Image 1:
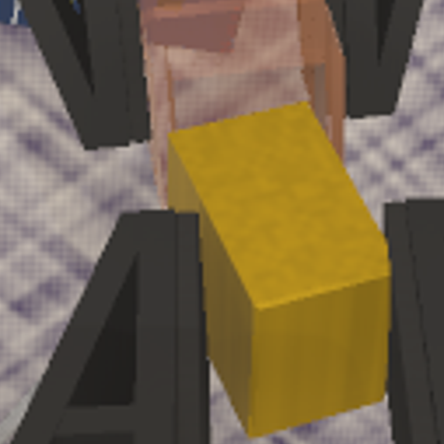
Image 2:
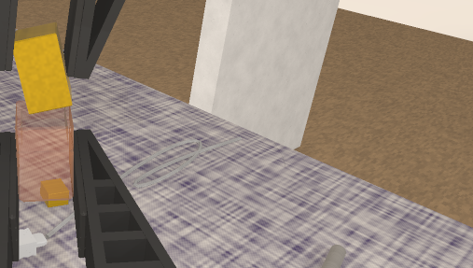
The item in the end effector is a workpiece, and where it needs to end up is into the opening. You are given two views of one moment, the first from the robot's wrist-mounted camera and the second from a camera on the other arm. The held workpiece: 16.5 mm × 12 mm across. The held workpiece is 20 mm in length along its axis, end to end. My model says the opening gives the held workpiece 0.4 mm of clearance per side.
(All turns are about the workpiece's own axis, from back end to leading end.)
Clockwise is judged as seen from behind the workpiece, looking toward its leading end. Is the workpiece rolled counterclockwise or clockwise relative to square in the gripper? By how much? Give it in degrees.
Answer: 4 degrees clockwise
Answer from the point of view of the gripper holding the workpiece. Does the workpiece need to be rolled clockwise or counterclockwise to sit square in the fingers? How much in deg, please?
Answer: 4 degrees counterclockwise
